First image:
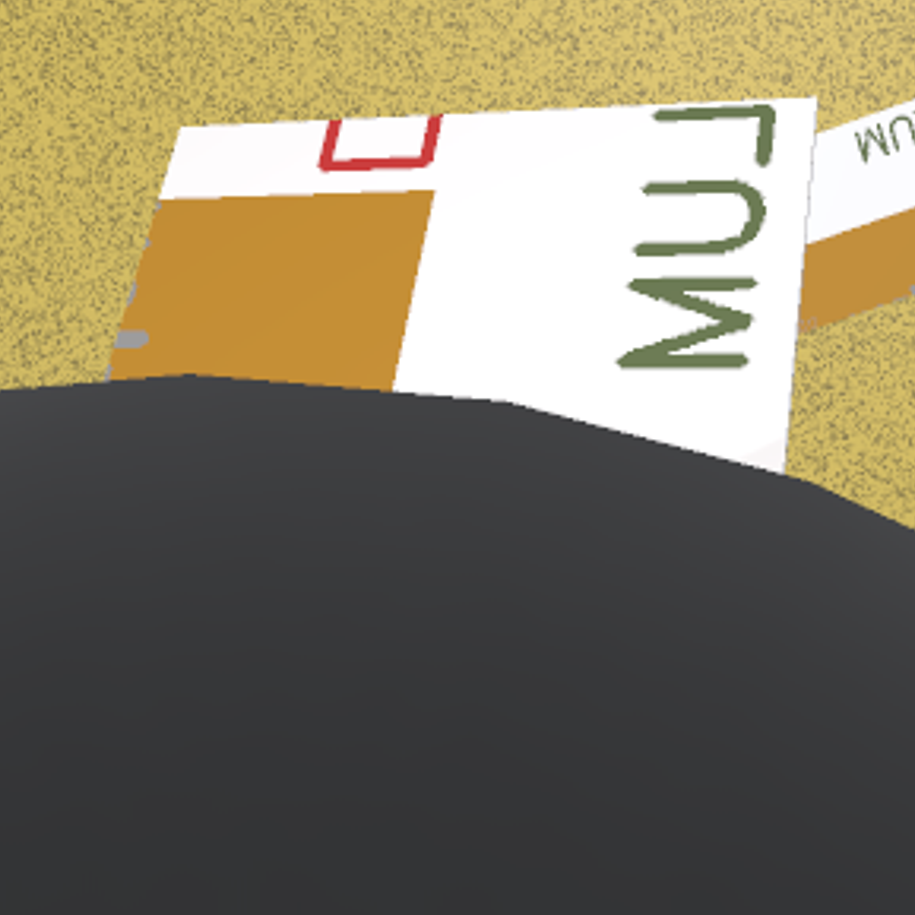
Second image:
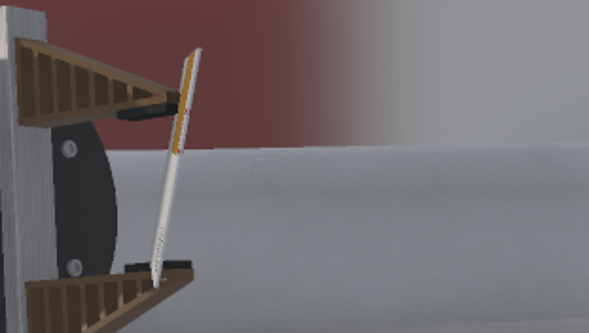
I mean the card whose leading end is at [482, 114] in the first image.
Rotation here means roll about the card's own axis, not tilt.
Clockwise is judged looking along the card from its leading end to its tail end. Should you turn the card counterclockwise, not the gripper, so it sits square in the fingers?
yes
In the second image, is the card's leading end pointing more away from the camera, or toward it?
toward
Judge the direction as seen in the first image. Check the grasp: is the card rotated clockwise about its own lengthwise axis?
no
